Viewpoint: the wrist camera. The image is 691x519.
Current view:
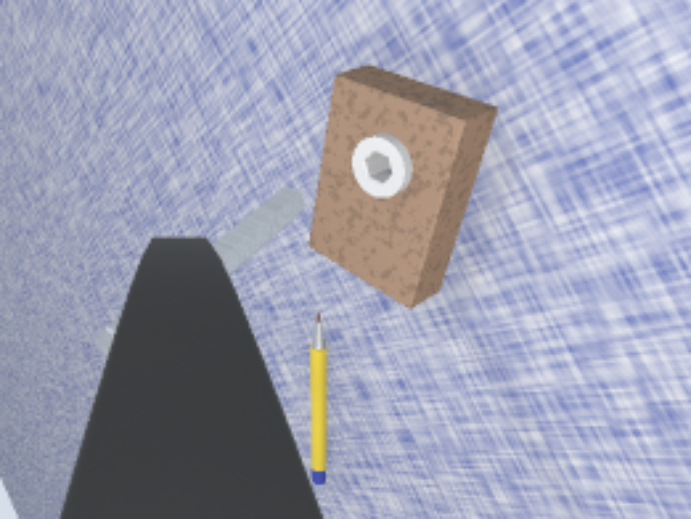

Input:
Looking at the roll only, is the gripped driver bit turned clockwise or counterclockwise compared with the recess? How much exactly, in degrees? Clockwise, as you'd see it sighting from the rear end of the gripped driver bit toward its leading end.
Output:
0°
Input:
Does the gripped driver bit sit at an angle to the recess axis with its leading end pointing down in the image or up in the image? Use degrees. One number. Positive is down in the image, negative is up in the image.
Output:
-9
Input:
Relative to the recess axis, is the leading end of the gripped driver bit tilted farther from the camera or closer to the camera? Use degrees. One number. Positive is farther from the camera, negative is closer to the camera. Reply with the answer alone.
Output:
16
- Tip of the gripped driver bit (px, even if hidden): (291, 200)
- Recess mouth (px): (377, 167)
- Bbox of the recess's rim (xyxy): [364, 152, 390, 182]
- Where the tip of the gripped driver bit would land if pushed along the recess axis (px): (373, 166)
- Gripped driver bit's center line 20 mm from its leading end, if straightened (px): (237, 224)
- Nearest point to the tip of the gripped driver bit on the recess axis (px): (295, 202)
